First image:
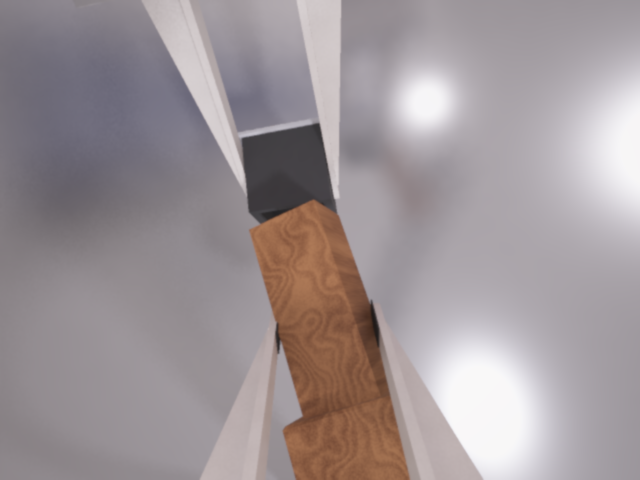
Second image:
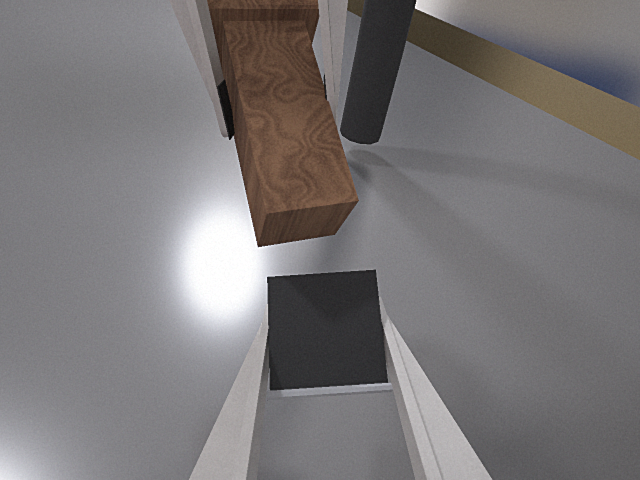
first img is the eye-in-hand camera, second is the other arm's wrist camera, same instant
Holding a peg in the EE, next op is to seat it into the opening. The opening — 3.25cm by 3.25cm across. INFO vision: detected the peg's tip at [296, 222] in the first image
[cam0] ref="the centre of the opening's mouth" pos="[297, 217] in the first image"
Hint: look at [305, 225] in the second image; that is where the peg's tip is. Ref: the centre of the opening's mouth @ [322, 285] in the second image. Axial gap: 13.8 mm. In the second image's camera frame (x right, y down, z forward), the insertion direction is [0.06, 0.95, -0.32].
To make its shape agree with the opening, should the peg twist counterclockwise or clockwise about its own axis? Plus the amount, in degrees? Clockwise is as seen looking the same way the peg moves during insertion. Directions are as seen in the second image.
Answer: 14 deg clockwise

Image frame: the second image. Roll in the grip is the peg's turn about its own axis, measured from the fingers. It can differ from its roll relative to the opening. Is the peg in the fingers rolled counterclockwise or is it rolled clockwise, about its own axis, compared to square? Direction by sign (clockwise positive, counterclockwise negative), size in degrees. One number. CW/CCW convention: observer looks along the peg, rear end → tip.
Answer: -21

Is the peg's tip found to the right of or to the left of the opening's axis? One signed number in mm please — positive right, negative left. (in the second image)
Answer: -5.3

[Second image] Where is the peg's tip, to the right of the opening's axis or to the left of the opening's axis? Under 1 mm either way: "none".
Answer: Left

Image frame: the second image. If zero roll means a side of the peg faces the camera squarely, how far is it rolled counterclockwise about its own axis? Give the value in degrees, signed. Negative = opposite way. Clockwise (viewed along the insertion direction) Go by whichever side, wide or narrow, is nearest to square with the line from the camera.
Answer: 16

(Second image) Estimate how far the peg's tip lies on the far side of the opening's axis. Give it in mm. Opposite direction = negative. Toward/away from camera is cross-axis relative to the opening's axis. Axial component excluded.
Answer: -37.0

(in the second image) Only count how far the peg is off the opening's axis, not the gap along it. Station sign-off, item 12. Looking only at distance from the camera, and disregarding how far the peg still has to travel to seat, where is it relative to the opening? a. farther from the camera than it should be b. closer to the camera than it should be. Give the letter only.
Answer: b

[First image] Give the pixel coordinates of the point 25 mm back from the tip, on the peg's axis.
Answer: [313, 274]

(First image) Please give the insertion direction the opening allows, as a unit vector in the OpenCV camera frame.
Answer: [-0.13, -0.96, 0.24]

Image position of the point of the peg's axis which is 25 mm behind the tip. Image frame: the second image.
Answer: [289, 164]

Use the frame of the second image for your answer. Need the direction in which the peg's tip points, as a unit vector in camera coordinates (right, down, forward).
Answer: [0.24, 0.92, -0.30]

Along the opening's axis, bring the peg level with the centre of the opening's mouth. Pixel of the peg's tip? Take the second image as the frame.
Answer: [307, 262]

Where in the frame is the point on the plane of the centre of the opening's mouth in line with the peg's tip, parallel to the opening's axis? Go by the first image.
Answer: [292, 193]

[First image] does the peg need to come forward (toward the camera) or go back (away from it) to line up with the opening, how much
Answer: back, 37.4 mm

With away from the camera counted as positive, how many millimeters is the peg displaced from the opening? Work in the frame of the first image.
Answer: -37.4 mm
